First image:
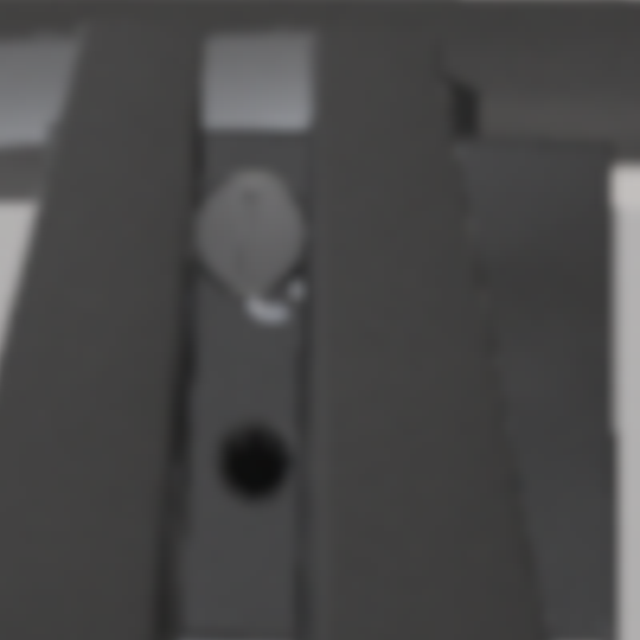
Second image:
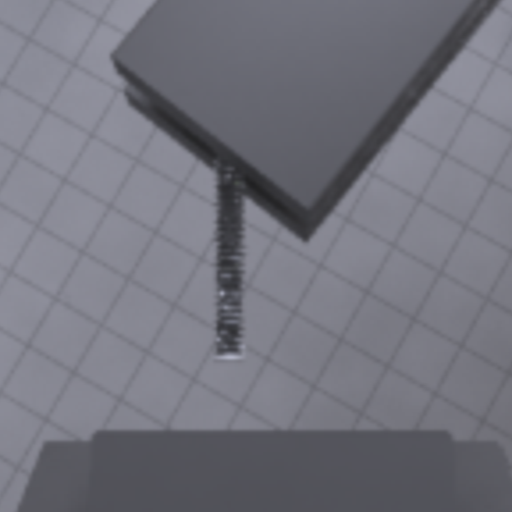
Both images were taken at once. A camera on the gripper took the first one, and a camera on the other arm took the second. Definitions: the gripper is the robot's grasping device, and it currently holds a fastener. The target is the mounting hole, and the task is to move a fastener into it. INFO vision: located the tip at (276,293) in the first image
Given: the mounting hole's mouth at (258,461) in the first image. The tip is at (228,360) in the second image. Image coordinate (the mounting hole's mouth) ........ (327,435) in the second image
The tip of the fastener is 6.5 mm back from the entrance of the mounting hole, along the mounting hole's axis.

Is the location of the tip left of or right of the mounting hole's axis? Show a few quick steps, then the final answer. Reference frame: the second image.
Tip at (228,360), mounting hole at (327,435)
Gap along the axis ≈ 6.5 mm
Pushed straight in, it lands at (228,435)
Its miss has a component of 98.8 px left
Scale that way ≈ 11.42 px/mm
Offset = 98.8 / 11.42 = 8.7 mm
Answer: left
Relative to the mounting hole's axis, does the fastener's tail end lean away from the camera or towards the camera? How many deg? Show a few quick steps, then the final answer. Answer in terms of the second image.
Tip at (228,360)
10 mm back along its center line: (229,248)
If it were straight, that would be at (229,248)
The difference has a component of 1.0 px towards the camera
At about 1.72 px/mm, that's 1.0 / 1.72 = 0.6 mm
Its tail end leans asin(0.6 / 10) = 3° that way, so its tip points away from the camera
Answer: towards, 3°
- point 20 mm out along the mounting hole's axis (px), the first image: (261,438)
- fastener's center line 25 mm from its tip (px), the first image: (251,236)
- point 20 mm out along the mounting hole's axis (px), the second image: (325,210)
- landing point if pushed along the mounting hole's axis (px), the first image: (274,306)
